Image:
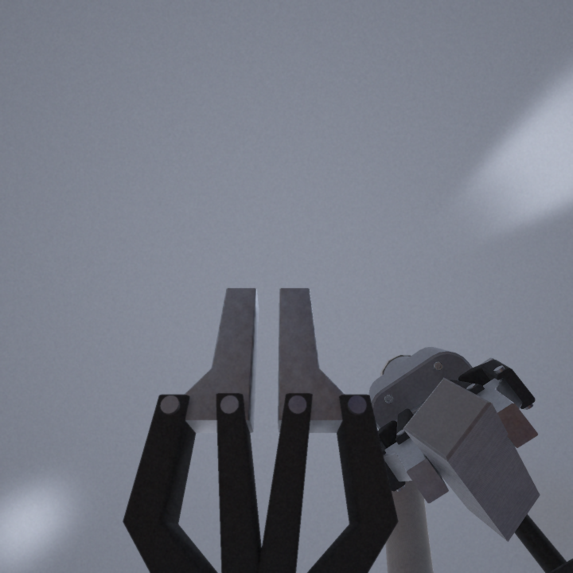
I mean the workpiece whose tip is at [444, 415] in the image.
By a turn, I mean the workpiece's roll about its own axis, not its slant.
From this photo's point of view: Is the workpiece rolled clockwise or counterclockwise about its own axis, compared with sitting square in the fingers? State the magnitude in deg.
20° counterclockwise

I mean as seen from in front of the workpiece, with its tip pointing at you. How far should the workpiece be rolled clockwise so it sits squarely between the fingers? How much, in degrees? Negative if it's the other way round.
+20

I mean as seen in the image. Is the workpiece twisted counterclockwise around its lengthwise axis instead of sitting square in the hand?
Yes
